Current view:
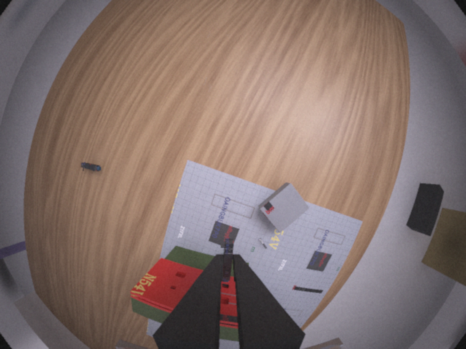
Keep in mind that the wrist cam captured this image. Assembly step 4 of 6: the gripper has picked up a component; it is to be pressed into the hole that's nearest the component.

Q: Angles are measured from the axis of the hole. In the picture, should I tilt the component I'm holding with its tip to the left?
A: Yes
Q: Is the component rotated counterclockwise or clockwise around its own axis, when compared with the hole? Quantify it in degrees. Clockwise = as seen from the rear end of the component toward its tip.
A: Unclear from this view: probably between 27° clockwise and 40° counterclockwise. I'd look again from closer, or from another side.
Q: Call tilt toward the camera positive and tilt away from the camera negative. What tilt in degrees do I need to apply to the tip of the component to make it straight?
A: +10°
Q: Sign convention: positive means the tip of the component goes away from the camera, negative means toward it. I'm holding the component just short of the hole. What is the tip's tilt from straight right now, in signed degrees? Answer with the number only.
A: 10
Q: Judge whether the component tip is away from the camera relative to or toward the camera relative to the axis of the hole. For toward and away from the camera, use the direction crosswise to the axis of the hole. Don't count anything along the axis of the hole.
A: Away
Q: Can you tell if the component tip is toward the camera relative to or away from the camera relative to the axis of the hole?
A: Away
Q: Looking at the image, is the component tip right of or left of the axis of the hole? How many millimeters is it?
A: Left, 1.4 mm
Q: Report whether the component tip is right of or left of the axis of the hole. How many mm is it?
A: Left, 1.4 mm
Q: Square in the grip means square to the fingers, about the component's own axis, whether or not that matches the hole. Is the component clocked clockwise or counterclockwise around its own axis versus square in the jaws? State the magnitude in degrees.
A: Unclear from this view: probably between 17° clockwise and 50° counterclockwise. A closer look or another angle would help.
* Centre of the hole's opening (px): (225, 285)
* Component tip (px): (225, 280)
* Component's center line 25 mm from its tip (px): (227, 263)
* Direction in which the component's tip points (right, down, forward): [-0.09, 0.98, 0.19]
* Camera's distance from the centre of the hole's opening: 19.8 cm
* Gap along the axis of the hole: 5.1 mm
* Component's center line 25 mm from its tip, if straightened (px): (230, 261)
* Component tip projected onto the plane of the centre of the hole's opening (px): (224, 283)
